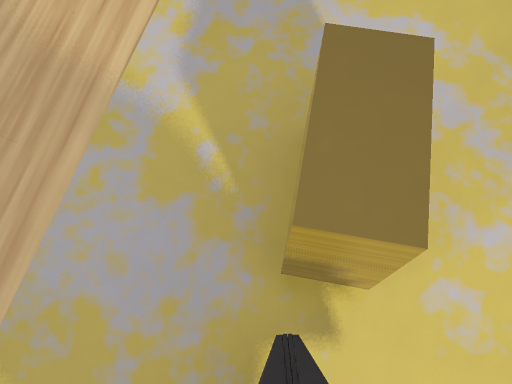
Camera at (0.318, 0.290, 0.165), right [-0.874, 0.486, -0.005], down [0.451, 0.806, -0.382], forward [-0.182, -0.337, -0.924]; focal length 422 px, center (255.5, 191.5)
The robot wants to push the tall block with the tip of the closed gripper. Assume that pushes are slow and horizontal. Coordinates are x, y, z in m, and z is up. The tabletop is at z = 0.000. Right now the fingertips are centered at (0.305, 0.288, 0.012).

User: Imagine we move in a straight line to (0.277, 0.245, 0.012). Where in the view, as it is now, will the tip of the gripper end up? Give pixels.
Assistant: (292, 200)

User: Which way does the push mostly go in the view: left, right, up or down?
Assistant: up

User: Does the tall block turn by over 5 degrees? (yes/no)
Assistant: yes

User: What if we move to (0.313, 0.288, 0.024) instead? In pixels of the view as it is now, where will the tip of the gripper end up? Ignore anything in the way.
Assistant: (269, 350)
